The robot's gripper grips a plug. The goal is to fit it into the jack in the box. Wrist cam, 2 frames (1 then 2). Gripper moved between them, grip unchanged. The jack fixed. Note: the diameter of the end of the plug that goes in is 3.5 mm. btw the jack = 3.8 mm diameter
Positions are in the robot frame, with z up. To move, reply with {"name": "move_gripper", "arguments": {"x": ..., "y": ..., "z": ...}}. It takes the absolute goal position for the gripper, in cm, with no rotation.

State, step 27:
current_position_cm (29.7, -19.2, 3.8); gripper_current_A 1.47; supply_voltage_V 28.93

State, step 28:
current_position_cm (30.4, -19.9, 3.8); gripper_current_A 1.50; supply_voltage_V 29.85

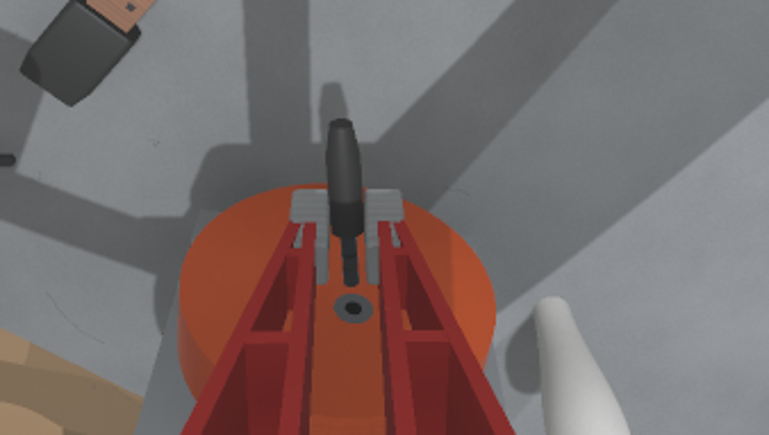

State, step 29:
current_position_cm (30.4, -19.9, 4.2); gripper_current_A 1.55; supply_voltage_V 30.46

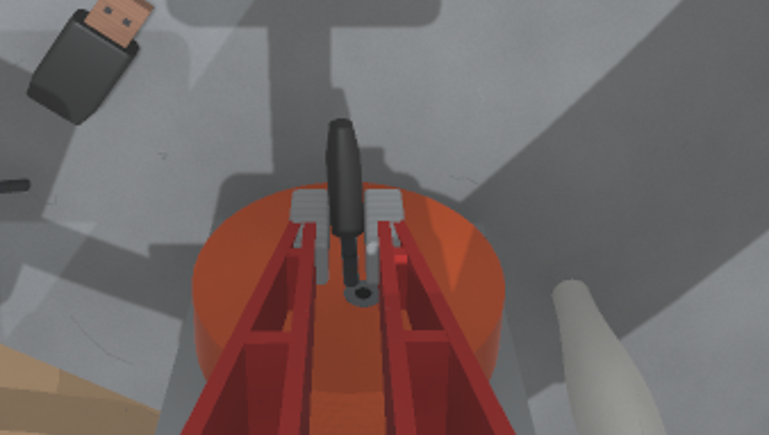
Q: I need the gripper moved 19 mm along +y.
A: {"name": "move_gripper", "arguments": {"x": 30.4, "y": -18.0, "z": 4.2}}

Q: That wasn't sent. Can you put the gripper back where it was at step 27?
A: {"name": "move_gripper", "arguments": {"x": 29.7, "y": -19.2, "z": 3.8}}
